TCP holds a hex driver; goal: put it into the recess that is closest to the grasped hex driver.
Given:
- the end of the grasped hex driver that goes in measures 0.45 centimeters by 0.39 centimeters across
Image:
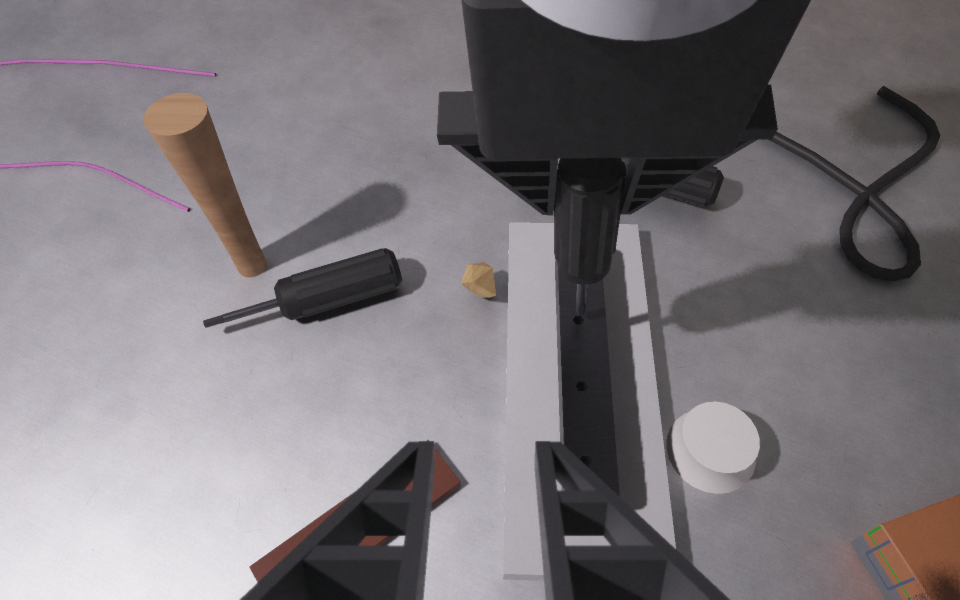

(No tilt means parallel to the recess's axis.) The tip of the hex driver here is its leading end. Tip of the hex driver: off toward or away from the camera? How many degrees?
Away, 3°

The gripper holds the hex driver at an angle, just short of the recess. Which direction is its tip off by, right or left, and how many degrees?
Right, 3 degrees

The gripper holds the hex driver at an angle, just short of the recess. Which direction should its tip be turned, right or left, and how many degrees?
Left, 3 degrees
